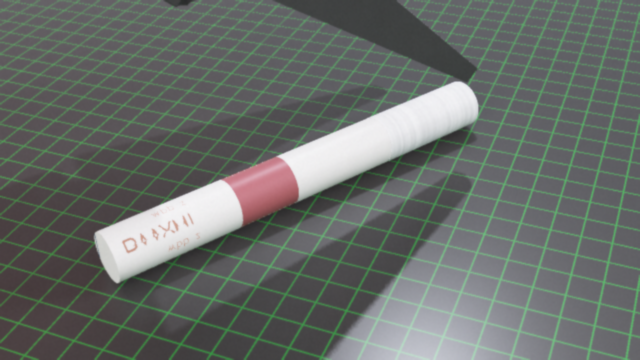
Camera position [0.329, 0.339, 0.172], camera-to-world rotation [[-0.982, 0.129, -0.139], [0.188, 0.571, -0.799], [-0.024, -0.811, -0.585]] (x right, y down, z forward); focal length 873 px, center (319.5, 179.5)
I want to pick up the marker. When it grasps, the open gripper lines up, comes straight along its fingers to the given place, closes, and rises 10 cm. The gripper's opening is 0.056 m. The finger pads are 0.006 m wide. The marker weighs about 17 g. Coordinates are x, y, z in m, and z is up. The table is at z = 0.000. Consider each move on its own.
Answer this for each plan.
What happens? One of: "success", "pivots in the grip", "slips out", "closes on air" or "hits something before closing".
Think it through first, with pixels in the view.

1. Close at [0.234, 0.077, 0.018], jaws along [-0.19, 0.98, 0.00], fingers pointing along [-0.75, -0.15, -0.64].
Open fingertips: [418, 45] and [494, 115]
Their height above the table: 0.018 m
Way in: clear.
The fingers overlap it by 0.001 m from their tips.
They meet a corner or a slope.
That's too steep for friction to hold.
Answer: slips out

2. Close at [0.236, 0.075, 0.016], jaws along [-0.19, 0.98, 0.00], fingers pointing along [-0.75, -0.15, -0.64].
Open fingertips: [411, 47] and [486, 117]
Their height above the table: 0.016 m
Way in: clear.
The fingers overlap it by 0.004 m from their tips.
They meet a corner or a slope.
That's too steep for friction to hold.
Answer: slips out

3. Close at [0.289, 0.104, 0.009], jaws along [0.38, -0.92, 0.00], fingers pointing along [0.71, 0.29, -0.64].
Open fingertips: [273, 122] and [366, 200]
Their height above the table: 0.009 m
Way in: clear.
The fingers overlap it by 0.015 m from their tips.
Width at the pads: 0.015 m
Once gripped, the pads press on it about 5° from head-on.
Weight: about 17 g
Center of mass: [305, 171]
The pads can hold that.
Answer: success

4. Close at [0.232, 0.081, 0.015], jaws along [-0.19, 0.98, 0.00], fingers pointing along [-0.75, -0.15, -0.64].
Open fingertips: [425, 53] and [503, 125]
Their height above the table: 0.015 m
Way in: clear.
The fingers overlap it by 0.004 m from their tips.
They meet a corner or a slope.
That's too steep for friction to hold.
Answer: slips out

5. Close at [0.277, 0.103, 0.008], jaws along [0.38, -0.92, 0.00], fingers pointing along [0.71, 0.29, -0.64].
Open fingertips: [307, 119] and [403, 196]
Their height above the table: 0.008 m
Way in: clear.
The fingers overlap it by 0.016 m from their tips.
Width at the pads: 0.015 m
Once gripped, the pads press on it head-on.
Weight: about 17 g
Center of mass: [305, 171]
The pads can hold that.
Answer: success

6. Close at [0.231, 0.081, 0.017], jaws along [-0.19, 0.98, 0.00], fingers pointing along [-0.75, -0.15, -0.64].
Open fingertips: [427, 50] and [506, 122]
Their height above the table: 0.017 m
Way in: clear.
The fingers overlap it by 0.002 m from their tips.
They meet a corner or a slope.
That's too steep for friction to hold.
Answer: slips out

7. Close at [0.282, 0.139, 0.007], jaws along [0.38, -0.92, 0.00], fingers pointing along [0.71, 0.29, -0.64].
Open fingertips: [312, 179] and [421, 274]
Their height above the table: 0.007 m
Way in: a finger hits the marker at [342, 138].
Answer: hits something before closing

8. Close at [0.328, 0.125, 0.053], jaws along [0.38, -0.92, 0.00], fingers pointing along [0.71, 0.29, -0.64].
Open fingertips: [147, 48] and [238, 130]
Their height above the table: 0.053 m
Way in: clear.
Between the pads: nothing. They close 0.045 m to the side of it.
Answer: closes on air
